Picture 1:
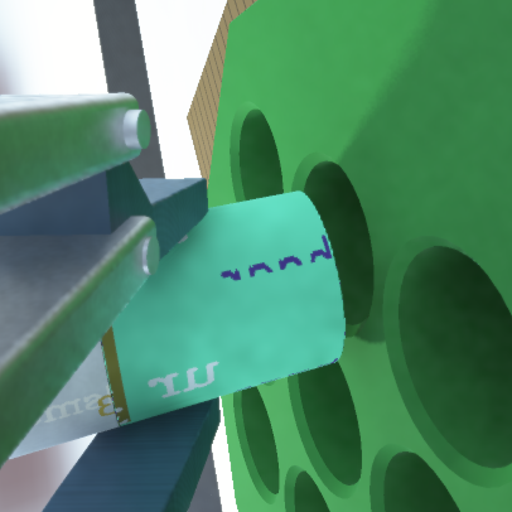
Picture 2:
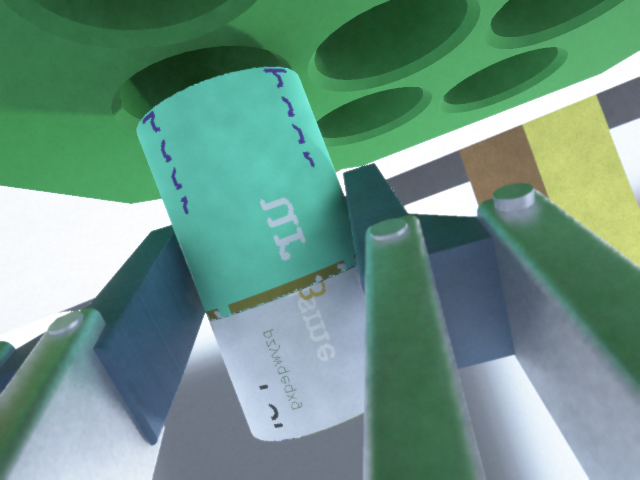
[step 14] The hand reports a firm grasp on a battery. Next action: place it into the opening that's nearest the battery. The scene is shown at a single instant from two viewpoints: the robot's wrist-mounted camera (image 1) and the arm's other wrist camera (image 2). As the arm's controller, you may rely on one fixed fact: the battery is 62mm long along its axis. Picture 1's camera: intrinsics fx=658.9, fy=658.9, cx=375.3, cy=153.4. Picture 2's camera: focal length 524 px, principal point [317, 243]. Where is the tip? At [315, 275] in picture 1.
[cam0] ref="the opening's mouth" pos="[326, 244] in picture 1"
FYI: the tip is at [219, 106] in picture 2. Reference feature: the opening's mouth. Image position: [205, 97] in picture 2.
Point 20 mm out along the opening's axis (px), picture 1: [231, 264]
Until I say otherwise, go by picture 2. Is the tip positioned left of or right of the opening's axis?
Right
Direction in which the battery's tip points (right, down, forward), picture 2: [-0.36, -0.93, 0.00]
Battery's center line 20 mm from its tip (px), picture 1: [209, 300]
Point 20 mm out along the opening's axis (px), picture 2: [231, 187]
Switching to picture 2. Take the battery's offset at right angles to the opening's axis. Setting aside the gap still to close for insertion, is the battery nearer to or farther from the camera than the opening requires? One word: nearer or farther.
nearer
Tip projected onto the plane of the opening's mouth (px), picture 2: [212, 81]
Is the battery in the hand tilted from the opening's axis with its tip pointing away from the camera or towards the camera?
Towards
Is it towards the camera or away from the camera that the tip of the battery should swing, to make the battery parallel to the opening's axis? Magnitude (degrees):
6.4° away
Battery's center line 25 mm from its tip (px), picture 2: [265, 226]
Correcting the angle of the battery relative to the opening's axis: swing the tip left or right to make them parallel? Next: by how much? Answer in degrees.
5.3° right
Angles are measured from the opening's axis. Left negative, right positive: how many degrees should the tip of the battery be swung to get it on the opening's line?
5.3°
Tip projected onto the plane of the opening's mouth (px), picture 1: [340, 269]
